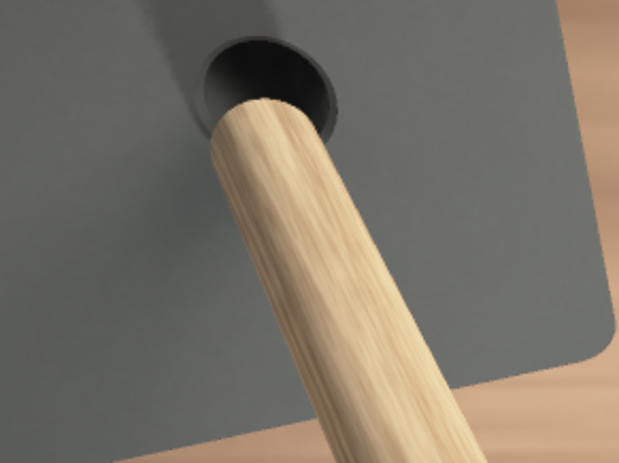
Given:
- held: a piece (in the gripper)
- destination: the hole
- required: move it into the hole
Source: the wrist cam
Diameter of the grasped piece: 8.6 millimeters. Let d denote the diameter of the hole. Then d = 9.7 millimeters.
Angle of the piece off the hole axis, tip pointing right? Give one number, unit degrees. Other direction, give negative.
-13
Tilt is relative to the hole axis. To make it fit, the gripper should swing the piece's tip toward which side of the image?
Right
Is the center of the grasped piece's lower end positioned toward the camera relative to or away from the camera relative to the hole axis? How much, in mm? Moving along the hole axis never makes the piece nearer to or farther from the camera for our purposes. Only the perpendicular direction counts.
away, 2.1 mm
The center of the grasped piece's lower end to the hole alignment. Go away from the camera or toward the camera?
toward
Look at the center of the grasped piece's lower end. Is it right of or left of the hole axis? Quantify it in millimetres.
left, 0.1 mm
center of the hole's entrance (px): (267, 103)
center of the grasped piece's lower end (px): (266, 150)
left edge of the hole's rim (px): (203, 94)
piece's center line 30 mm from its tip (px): (372, 379)
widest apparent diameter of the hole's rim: 130 px
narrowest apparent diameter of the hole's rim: 109 px
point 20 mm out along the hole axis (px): (266, 248)
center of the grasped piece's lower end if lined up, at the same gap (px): (267, 126)
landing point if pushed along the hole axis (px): (266, 127)
